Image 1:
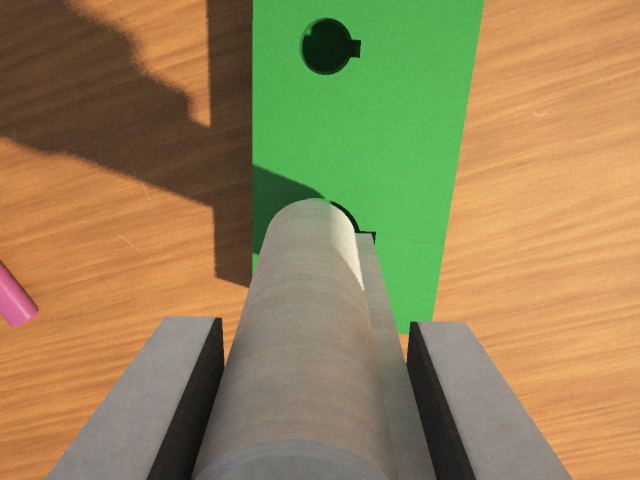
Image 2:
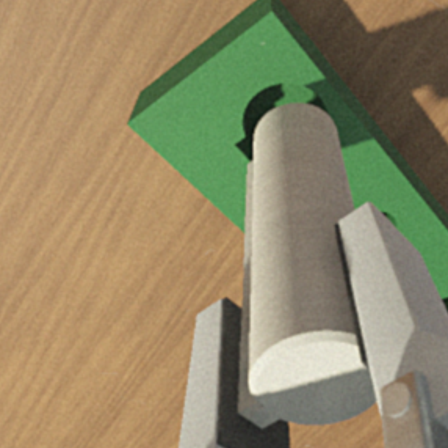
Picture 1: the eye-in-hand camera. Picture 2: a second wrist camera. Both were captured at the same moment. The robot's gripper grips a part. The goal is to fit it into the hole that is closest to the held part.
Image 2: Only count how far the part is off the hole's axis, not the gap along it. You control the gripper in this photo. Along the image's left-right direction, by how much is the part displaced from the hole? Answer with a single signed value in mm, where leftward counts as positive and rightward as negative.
-2.8 mm

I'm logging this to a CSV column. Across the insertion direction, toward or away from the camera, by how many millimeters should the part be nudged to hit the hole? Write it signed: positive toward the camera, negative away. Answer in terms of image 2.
1.8

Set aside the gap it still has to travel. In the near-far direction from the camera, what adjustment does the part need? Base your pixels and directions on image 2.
Move it nearer the camera.

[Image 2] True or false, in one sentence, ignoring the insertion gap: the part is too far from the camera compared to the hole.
True, it is too far from the camera.

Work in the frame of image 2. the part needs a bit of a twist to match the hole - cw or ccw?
cw
